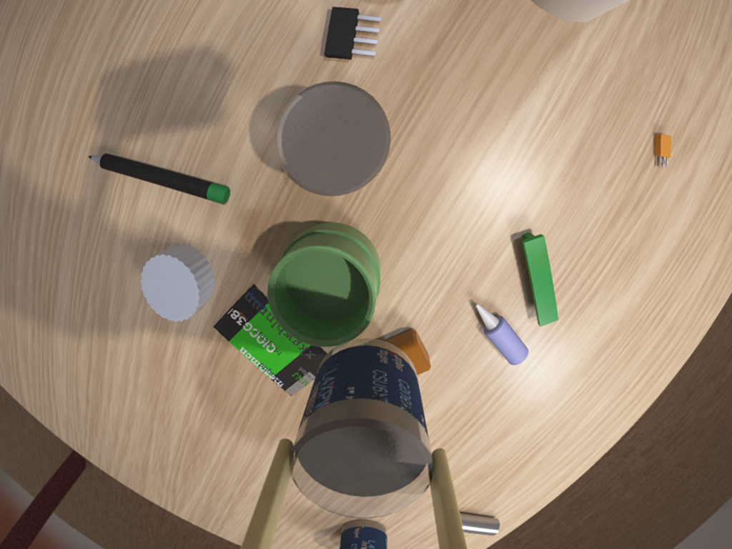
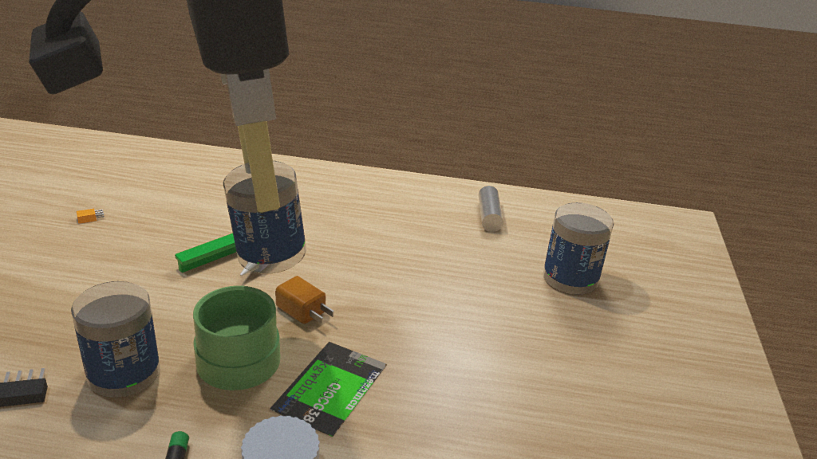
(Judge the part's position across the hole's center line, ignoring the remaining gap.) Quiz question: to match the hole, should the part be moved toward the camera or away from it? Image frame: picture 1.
Toward it

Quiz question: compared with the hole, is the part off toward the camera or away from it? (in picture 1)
Away from it

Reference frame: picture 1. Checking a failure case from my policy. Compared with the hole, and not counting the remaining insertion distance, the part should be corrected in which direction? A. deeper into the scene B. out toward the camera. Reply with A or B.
B

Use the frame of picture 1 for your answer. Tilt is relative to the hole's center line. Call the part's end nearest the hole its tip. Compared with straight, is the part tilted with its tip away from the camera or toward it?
It's tilted with its tip away from the camera.

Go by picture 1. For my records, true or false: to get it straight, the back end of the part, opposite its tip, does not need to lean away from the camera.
False

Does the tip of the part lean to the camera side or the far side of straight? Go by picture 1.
It leans to the far side, by 6°.

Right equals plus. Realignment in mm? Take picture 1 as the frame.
-33.9 mm

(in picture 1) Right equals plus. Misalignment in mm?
33.9 mm

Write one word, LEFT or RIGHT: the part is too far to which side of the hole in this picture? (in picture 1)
RIGHT
